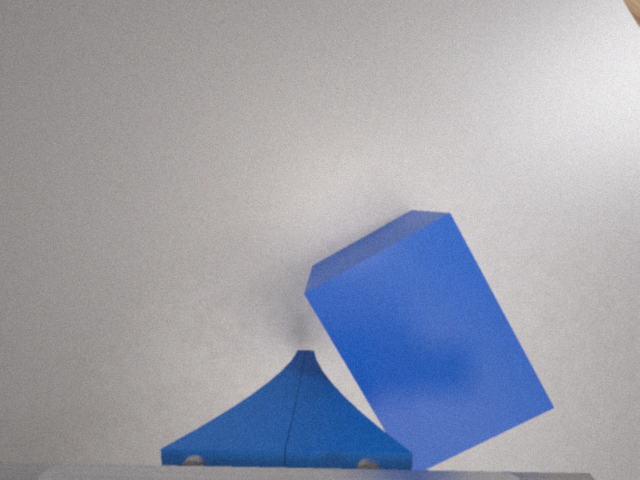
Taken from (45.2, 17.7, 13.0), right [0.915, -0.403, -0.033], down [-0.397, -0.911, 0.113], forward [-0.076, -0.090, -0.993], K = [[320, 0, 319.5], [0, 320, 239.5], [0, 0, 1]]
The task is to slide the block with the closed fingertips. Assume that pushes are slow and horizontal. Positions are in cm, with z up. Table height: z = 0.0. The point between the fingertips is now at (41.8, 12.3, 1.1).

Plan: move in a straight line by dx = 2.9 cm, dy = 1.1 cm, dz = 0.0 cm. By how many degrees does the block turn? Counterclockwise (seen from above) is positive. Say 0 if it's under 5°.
-24
